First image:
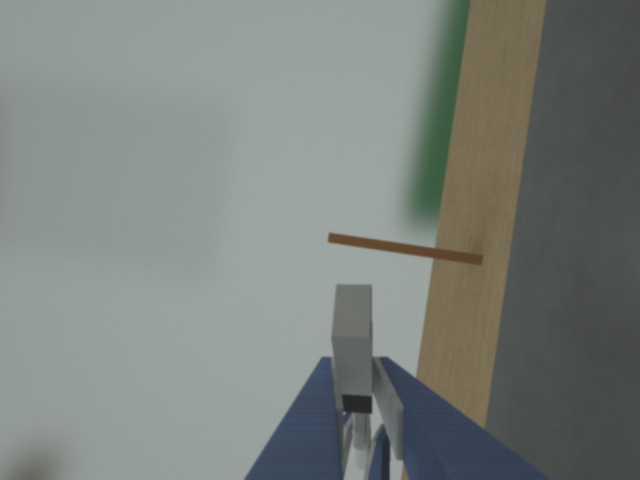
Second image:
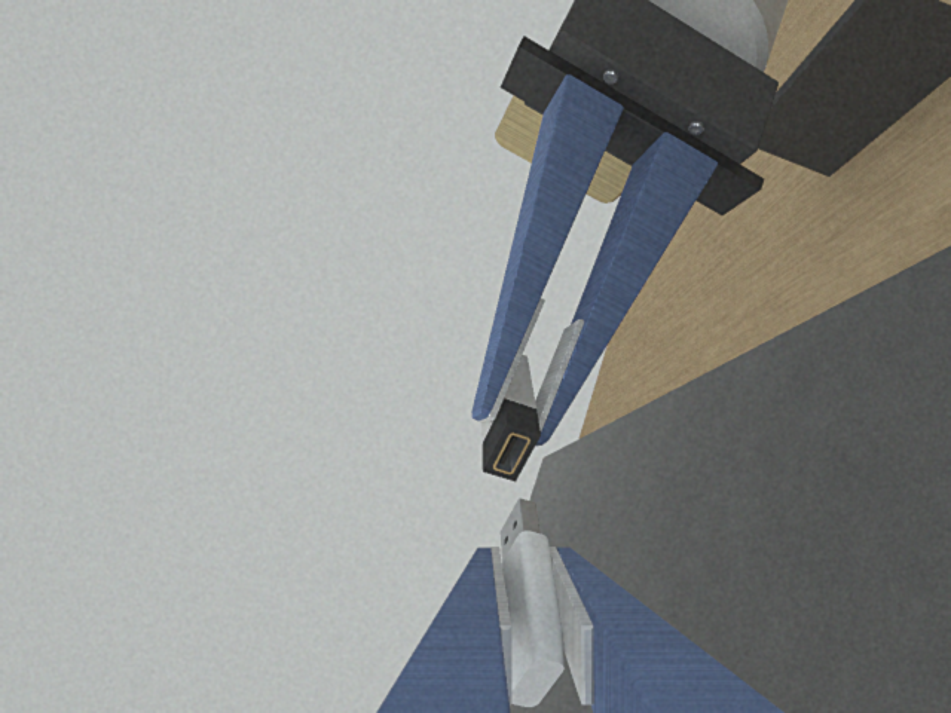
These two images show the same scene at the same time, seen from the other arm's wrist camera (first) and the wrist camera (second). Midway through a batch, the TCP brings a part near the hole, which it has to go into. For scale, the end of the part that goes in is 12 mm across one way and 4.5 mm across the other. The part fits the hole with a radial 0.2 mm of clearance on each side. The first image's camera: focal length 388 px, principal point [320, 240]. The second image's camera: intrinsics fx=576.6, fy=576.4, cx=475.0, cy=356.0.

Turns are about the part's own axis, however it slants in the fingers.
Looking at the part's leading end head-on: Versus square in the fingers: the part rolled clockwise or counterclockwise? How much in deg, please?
21° counterclockwise
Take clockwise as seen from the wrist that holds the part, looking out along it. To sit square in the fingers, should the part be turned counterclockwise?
yes
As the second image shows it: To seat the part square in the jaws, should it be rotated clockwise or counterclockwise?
counterclockwise
